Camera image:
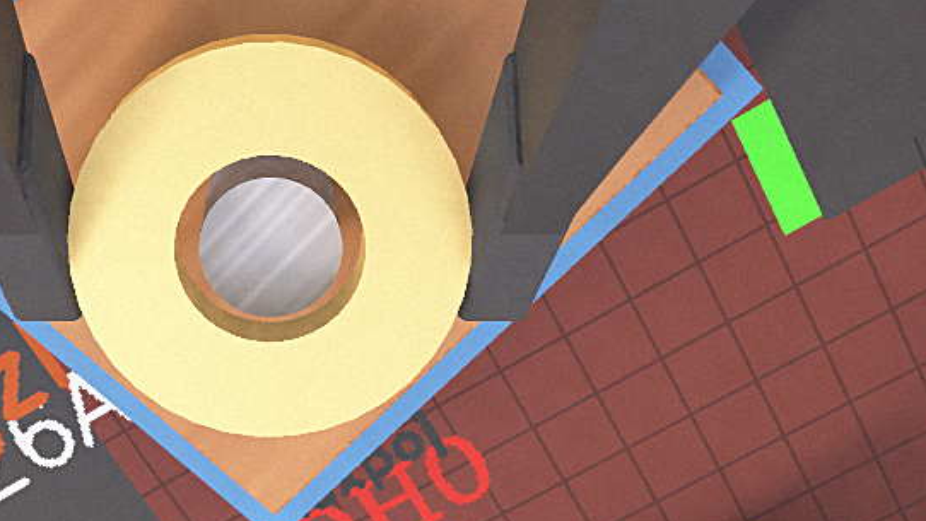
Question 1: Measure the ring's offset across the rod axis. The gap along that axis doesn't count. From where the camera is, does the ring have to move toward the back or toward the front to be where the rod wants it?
back
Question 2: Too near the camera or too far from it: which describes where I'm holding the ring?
Too near the camera.
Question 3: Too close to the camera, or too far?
Too close.
